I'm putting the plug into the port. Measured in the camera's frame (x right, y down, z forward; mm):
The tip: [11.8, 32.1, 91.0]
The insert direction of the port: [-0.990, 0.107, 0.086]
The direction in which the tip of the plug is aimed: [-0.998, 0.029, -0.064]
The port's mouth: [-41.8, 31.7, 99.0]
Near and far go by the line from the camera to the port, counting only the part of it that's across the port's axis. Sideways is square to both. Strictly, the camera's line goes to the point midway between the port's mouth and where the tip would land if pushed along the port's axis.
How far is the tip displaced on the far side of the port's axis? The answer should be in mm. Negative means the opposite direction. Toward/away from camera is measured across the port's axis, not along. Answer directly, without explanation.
-1

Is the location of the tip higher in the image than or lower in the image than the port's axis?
Lower

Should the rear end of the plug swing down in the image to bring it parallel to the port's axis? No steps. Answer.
No

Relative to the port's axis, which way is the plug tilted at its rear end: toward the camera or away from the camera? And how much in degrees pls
Away, 10°
